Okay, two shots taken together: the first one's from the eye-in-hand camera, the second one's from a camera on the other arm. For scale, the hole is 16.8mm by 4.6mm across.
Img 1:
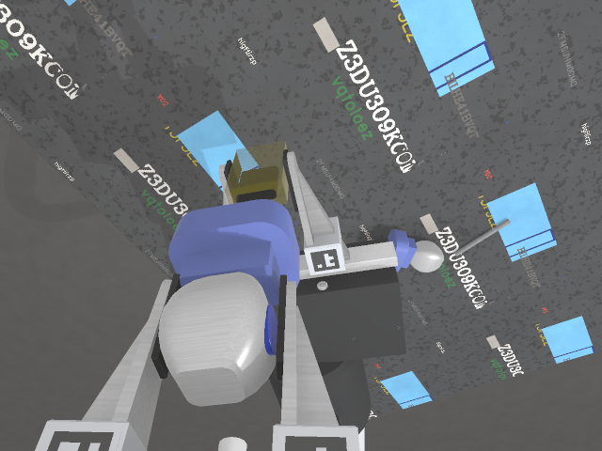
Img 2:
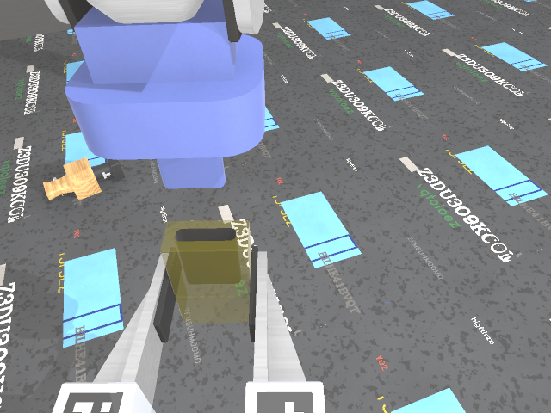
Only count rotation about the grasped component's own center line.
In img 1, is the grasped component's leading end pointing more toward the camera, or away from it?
Away

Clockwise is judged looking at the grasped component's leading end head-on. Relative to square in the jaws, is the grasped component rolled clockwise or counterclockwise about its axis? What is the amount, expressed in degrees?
Clockwise, 12°

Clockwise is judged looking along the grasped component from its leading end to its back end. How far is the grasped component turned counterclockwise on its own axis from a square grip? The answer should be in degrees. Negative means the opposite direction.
-12

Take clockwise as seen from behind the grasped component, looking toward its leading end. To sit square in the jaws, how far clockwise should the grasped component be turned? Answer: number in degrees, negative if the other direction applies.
12

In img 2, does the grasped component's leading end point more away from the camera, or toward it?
Away

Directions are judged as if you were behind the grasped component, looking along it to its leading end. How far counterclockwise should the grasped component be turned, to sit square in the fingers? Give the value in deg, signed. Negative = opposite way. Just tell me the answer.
-12
